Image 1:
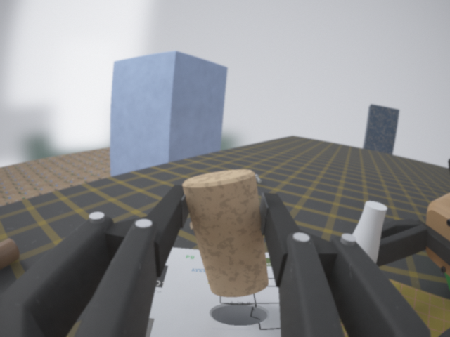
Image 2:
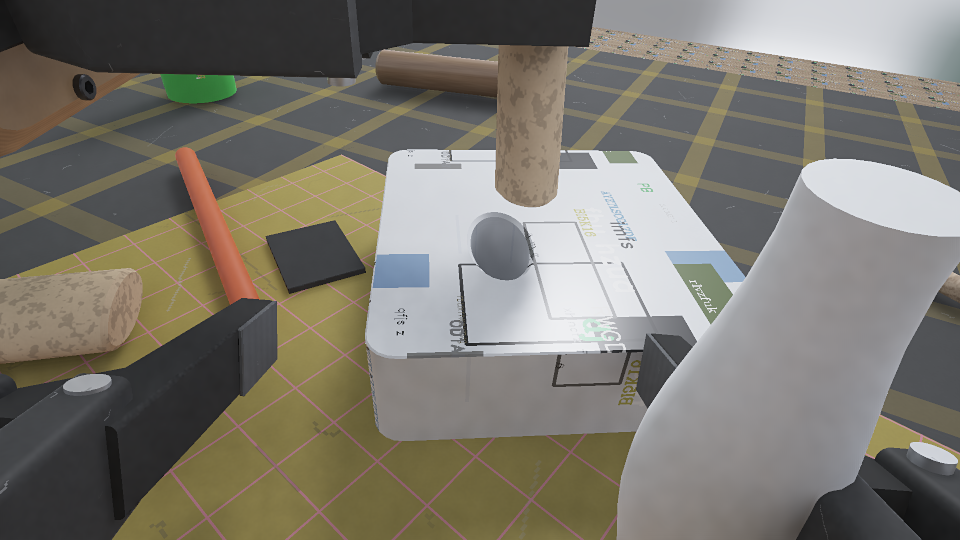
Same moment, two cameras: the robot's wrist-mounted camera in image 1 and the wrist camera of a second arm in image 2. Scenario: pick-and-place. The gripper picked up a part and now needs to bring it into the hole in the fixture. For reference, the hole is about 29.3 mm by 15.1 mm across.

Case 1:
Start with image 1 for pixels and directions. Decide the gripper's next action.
Tilt the part's top 14° right and 3° farther from the camera, pivoting on its tip. Roll it 3° counterclockwise, as seen from its top. Move the part 2.1 mm right and 5.1 mm closer to the camera. Then guide it straight in.
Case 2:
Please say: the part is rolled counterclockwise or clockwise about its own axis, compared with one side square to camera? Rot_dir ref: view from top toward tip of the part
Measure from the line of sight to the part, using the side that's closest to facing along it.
Clockwise
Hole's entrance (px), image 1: (239, 313)
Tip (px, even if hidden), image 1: (239, 288)
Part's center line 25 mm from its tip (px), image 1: (231, 248)
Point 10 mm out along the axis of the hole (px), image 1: (242, 301)
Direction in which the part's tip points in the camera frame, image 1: [0.16, 0.95, 0.28]
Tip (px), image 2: (525, 192)
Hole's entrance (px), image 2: (499, 243)
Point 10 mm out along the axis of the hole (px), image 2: (502, 209)
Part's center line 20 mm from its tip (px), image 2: (529, 107)
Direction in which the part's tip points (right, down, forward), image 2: [-0.01, 0.92, 0.39]
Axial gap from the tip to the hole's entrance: 14.1 mm
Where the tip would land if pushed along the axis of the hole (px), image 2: (520, 240)
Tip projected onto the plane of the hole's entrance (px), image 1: (237, 306)
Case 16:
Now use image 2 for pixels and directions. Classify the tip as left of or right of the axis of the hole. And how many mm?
5.1 mm right
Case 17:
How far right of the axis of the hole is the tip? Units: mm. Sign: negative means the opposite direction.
5.1
